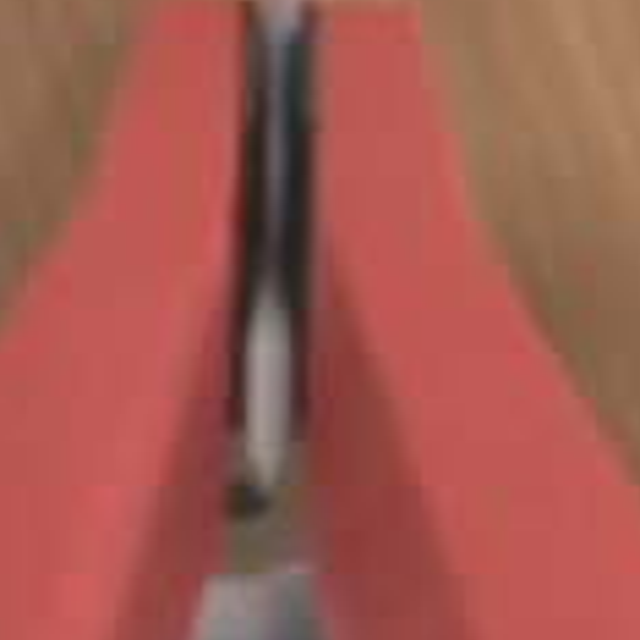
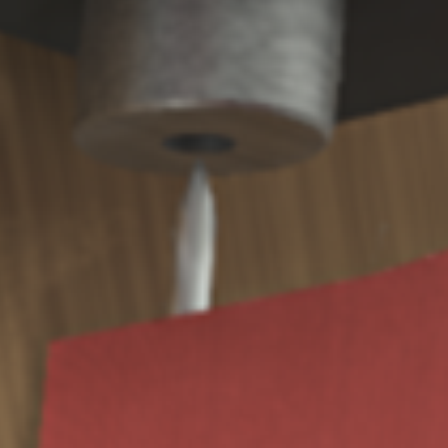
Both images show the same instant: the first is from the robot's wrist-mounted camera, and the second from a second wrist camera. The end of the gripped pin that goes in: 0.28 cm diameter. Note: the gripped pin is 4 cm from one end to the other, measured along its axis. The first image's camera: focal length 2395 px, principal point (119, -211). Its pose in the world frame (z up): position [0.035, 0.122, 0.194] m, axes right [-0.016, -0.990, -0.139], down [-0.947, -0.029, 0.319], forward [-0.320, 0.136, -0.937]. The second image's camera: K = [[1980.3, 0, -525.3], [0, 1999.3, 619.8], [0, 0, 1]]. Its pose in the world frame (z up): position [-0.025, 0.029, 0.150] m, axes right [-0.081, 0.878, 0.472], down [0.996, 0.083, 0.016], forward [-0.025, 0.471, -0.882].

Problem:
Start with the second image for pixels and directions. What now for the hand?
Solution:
Move the gripped pin 0.28 cm farther from the camera. Then guide it straight in.
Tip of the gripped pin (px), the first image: (263, 494)
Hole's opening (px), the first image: (236, 499)
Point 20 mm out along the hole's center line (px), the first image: (244, 242)
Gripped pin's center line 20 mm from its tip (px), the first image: (272, 233)
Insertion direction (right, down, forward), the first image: [-0.01, 0.95, 0.32]
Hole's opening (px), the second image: (199, 143)
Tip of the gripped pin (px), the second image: (199, 160)
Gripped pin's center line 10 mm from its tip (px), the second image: (186, 307)
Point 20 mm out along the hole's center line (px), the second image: (173, 432)
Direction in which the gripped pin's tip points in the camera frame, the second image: [0.10, -0.99, 0.04]
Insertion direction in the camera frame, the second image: [0.10, -0.99, 0.04]
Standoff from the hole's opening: 0.20 cm
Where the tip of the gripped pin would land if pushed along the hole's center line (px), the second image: (202, 131)
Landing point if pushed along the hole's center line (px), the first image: (262, 519)

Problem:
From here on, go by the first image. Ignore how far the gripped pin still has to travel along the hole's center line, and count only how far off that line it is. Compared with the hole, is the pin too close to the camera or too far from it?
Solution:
Too close

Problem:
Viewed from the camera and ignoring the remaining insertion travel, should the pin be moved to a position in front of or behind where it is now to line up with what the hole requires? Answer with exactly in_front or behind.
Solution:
behind
